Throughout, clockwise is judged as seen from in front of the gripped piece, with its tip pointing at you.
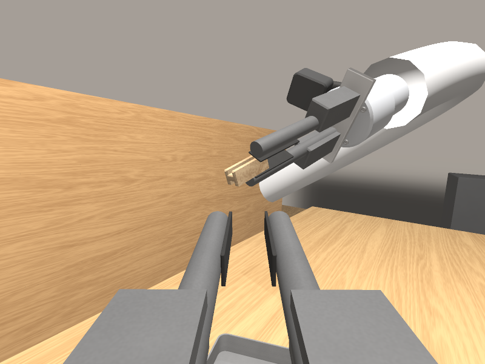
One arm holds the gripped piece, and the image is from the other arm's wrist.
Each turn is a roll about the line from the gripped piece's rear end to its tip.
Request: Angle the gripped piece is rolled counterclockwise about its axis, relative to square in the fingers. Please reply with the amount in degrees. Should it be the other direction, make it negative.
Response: 31.4
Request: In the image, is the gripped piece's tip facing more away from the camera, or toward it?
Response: Toward
